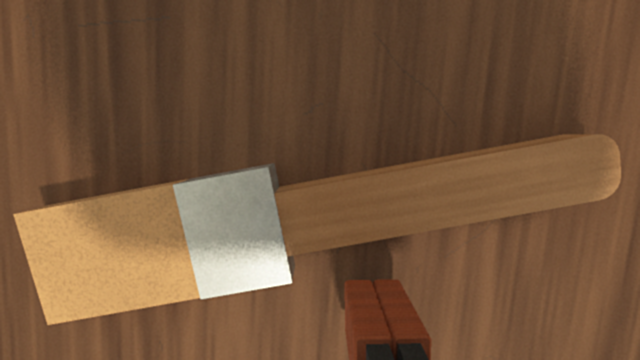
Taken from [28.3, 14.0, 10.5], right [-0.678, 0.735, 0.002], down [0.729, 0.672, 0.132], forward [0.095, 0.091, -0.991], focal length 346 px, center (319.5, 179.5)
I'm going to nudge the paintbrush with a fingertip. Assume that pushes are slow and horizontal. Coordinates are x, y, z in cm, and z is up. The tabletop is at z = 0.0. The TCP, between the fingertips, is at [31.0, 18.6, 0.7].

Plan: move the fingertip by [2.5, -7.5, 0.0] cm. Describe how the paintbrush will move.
It slides, and turns clockwise by about 20° (seen from above).

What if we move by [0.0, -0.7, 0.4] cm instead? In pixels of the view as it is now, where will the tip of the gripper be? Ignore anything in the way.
[356, 296]
